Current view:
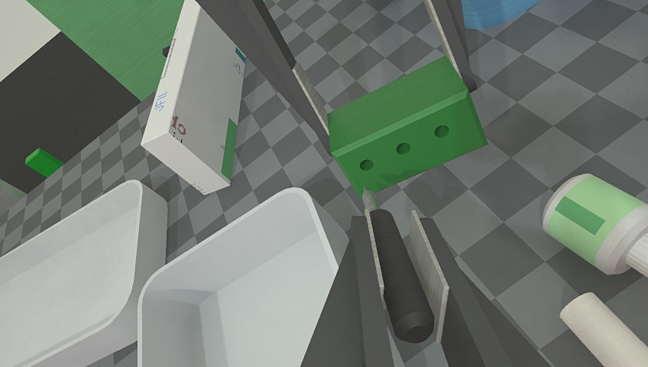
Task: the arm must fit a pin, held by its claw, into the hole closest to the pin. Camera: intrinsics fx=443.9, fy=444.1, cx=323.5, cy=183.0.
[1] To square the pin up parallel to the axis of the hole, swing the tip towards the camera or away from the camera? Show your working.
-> If it were straight, the pin would be seen about 39° from end-on
It's seen about 33° from end-on
Its back end leans 39 - 33 = 6° towards the camera, so its tip points away from the camera
So: towards
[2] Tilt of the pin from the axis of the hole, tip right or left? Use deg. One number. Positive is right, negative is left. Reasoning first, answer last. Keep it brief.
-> Tip at (365, 186)
50 mm back along its center line: (403, 294)
If it were straight, that would be at (388, 312)
The difference has a component of 18.6 px right
At about 4.16 px/mm, that's 18.6 / 4.16 = 4.5 mm
Its back end leans asin(4.5 / 50) = 5° that way, so its tip points left
So: -5
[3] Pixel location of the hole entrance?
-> (366, 165)
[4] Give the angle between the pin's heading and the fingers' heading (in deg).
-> 12
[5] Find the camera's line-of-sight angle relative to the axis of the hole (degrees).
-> 36
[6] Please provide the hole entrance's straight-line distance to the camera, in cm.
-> 15.8 cm
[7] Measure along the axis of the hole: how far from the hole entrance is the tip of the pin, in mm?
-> 11.0 mm
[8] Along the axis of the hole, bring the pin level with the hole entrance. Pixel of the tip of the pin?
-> (361, 167)
